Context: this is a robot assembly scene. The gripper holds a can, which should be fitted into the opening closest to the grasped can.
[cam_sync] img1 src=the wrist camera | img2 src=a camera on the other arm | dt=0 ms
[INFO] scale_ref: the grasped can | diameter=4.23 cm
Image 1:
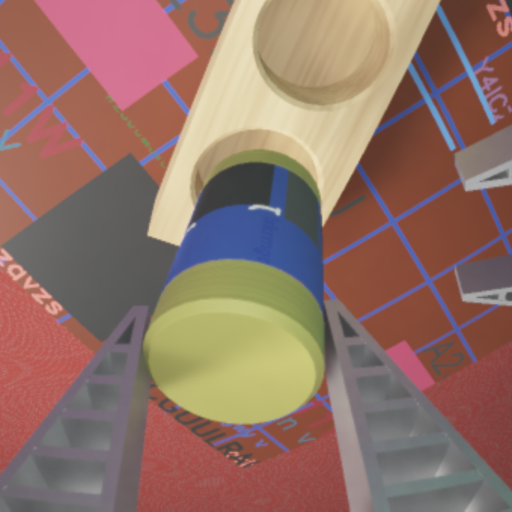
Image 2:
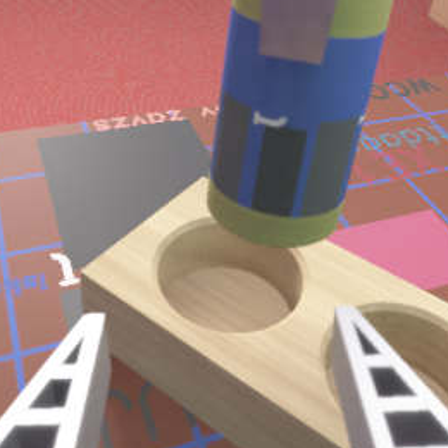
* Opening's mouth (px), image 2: (231, 269)
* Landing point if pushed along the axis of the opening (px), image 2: (260, 275)
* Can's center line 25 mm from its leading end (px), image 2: (284, 142)
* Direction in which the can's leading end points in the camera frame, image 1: [0.12, -0.42, 0.90]
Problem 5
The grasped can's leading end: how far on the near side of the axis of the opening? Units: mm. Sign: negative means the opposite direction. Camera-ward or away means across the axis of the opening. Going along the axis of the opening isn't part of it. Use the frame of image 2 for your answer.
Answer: +0.6
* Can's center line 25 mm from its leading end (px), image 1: (254, 240)
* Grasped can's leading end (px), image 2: (271, 211)
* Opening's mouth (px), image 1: (257, 188)
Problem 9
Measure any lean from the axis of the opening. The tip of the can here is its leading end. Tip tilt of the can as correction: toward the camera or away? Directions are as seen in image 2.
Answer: As correction, the tip should be tilted 8° away from the camera.
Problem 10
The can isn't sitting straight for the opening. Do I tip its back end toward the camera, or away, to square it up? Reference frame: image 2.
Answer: Toward
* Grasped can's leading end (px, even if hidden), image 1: (261, 201)
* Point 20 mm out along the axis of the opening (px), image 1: (260, 213)
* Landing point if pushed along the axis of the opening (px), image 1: (256, 166)
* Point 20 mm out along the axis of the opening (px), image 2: (237, 226)
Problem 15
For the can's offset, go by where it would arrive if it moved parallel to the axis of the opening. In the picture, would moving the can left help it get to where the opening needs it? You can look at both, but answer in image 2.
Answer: Yes
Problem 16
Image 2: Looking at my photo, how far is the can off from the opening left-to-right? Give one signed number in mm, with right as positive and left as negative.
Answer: +10.3 mm
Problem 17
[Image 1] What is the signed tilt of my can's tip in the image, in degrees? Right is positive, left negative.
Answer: 8°
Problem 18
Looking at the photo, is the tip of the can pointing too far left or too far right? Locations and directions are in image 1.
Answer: It's pointing too far right.
